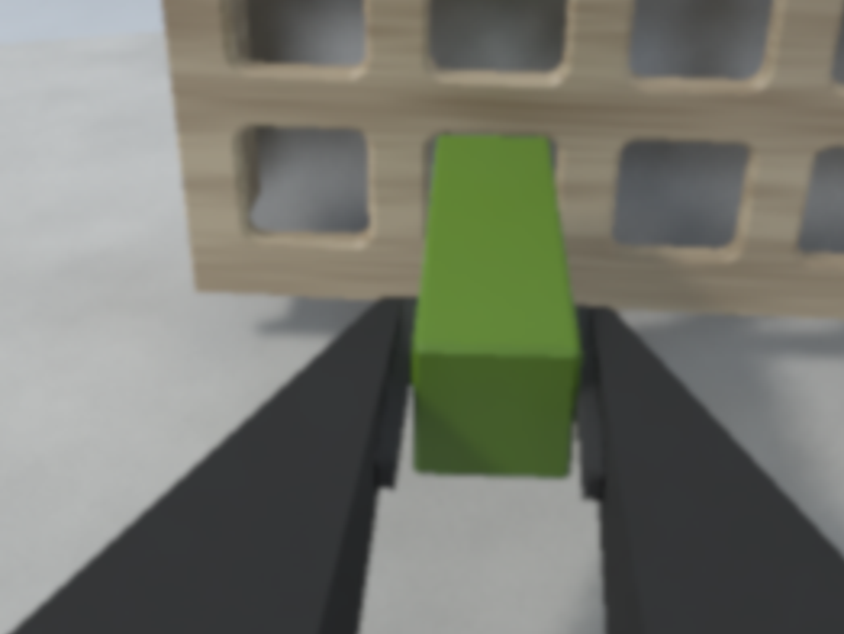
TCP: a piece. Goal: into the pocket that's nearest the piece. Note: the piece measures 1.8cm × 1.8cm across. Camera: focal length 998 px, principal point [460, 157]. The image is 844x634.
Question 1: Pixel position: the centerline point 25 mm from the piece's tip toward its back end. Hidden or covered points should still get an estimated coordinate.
[492, 261]
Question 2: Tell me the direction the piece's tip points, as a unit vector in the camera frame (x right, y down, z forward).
[0.02, -0.41, 0.91]
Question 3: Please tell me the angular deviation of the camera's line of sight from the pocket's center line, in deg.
28
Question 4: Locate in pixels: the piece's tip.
[491, 184]
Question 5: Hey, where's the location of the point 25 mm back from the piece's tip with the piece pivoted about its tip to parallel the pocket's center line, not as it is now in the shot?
[488, 266]
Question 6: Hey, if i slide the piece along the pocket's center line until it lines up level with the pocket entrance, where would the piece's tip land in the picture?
[492, 163]
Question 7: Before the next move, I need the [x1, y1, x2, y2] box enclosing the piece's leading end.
[440, 136, 544, 230]
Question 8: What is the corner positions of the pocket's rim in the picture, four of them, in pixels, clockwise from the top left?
[428, 134], [559, 139], [552, 252], [427, 247]
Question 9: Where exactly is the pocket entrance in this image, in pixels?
[491, 195]
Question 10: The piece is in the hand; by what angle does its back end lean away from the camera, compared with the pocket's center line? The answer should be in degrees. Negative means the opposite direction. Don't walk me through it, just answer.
-2
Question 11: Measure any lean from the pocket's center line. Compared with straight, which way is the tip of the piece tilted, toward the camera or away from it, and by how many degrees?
Away from the camera, 2°
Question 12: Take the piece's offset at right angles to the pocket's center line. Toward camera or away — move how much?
6.2 mm away from the camera.
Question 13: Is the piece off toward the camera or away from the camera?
toward the camera
